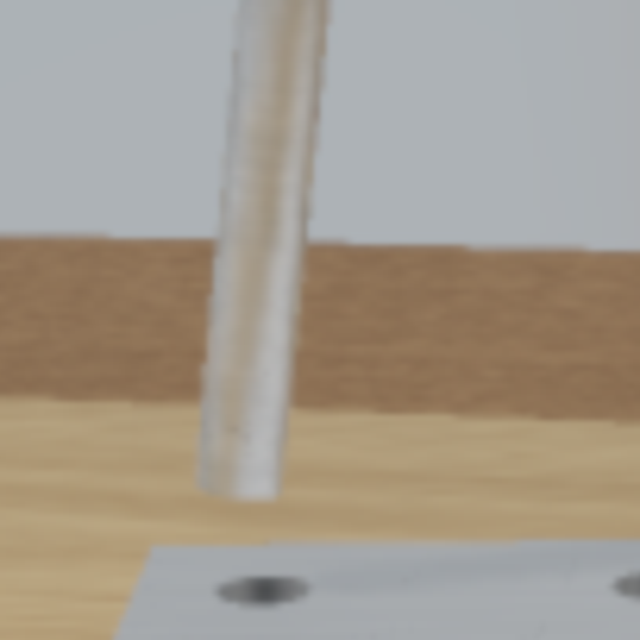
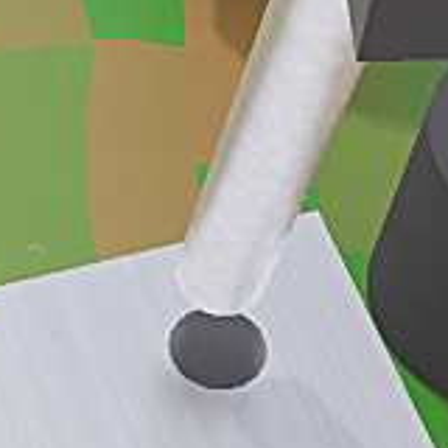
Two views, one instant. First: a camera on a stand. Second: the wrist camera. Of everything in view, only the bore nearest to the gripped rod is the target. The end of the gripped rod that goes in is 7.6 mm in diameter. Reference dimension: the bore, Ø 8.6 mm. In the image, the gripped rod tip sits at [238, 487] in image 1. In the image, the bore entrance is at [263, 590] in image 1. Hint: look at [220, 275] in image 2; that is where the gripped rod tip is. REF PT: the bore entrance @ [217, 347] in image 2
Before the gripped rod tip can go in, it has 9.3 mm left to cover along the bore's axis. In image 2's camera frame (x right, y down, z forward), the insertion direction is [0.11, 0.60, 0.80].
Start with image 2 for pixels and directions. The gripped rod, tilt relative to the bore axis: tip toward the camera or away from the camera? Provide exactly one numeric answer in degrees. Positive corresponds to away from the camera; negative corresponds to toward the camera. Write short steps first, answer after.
Tip at [220, 275]
30 mm back along its center line: [291, 98]
If it were straight, that would be at [258, 56]
The difference has a component of 34.0 px toward the camera
At about 10.52 px/mm, that's 34.0 / 10.52 = 3.2 mm
Its rear end leans asin(3.2 / 30) = 6° that way, so its tip points away from the camera
So: 6
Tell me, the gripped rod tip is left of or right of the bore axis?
Left
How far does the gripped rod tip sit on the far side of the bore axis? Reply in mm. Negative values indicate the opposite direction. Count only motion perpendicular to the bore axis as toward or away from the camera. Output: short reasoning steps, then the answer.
Image 2: tip at [220, 275], bore at [217, 347]
Image 1: tip at [238, 487], bore at [263, 590]
Let g be the gap along the axis, d the offset away from image 2's camera, and s the offset to the right in image 2
s ≈ -0.9 mm
In image 2 it looks 6.2 mm out along the axis: 0.52 g + 0.85 d = 6.2
In image 1 it looks 9.0 mm out along the axis: 0.96 g + 0.17 d + 0.24 s = 9.0
Solving: g = 9.3 mm, d = 1.6 mm
So: 1.6
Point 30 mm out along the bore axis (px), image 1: [246, 251]
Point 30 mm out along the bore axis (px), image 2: [254, 148]
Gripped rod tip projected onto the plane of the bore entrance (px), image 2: [210, 331]
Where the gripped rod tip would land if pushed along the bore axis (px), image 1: [243, 590]
